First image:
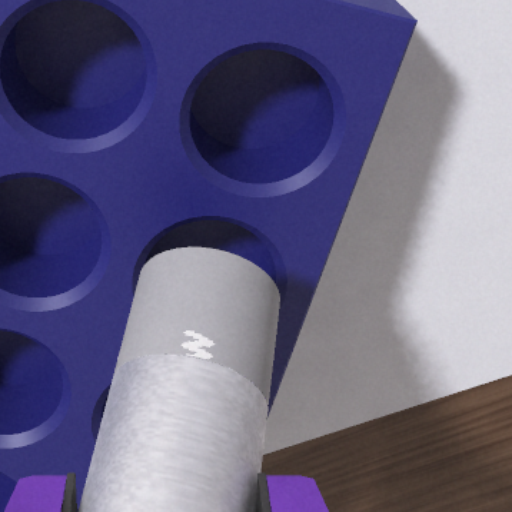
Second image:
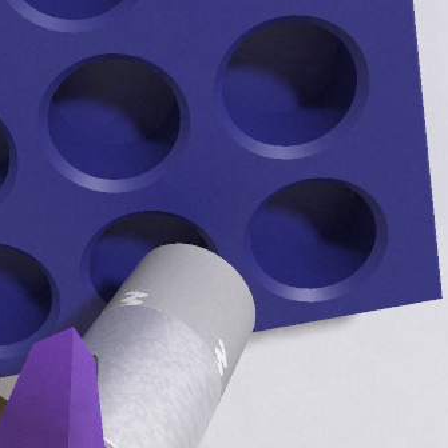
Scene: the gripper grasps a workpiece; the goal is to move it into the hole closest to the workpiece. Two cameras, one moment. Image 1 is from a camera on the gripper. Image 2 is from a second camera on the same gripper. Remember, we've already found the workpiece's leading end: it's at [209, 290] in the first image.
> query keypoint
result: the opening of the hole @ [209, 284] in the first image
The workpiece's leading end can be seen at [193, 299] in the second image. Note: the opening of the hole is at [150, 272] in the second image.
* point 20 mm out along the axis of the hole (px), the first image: [214, 345]
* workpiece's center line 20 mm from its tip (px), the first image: [190, 390]
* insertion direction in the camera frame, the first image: [0.00, -0.35, 0.94]
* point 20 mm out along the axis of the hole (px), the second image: [153, 331]
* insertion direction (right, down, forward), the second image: [0.00, -0.35, 0.94]
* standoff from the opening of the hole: 16.7 mm
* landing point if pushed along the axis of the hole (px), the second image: [187, 252]
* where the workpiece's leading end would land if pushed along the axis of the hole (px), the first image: [205, 243]
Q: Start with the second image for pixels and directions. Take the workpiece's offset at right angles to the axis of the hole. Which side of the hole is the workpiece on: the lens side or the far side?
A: the lens side
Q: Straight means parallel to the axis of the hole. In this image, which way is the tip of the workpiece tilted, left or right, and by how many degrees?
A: Right, 25 degrees
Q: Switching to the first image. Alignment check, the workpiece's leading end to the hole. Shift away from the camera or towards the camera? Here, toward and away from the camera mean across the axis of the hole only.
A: away
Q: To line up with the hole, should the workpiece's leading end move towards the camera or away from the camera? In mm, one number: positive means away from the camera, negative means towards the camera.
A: 9.6
